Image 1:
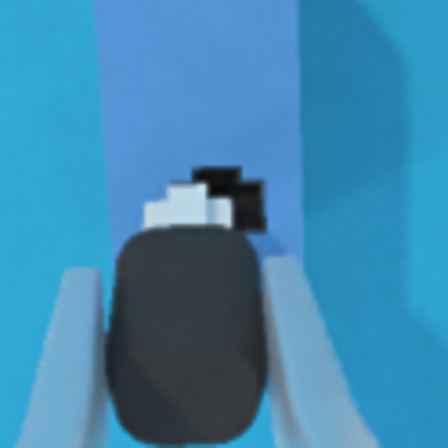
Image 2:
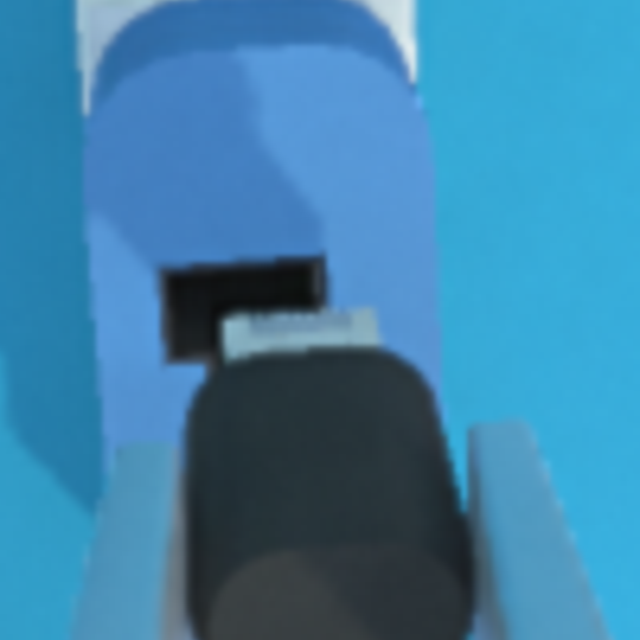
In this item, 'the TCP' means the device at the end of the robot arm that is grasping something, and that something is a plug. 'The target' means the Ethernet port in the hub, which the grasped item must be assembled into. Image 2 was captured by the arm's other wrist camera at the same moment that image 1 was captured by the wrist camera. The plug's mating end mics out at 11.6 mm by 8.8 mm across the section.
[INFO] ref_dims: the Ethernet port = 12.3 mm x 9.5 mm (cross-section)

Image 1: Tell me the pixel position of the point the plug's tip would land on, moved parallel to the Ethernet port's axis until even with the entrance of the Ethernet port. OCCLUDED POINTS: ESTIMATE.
(189, 201)

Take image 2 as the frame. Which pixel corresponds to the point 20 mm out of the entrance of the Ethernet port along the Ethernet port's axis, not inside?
(253, 420)

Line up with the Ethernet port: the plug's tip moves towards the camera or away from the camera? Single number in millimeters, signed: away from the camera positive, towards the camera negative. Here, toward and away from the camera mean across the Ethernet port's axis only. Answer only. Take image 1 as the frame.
1

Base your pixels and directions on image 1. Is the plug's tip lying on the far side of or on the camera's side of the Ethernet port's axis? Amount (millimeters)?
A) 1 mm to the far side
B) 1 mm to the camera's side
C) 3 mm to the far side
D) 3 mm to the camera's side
B

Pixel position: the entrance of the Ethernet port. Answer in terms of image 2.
(244, 310)

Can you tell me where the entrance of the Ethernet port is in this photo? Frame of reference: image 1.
(218, 208)

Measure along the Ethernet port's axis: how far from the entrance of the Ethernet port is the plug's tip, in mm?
6 mm

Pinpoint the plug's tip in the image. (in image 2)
(300, 351)

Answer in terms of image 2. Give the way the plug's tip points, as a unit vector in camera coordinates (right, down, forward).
[-0.08, -0.26, 0.96]

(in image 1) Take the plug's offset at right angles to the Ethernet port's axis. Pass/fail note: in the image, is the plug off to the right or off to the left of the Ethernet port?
Off to the left

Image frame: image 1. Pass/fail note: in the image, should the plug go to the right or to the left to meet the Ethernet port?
To the right

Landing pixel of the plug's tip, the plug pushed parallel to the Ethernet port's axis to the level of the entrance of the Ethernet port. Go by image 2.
(296, 320)

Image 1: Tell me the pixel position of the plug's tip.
(189, 221)

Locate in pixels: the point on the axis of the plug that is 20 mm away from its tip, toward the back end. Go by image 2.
(316, 469)

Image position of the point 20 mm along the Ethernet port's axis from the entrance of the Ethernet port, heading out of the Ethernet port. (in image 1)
(220, 277)

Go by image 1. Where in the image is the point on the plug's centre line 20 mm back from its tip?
(187, 293)

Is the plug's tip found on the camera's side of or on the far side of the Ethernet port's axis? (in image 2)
far side
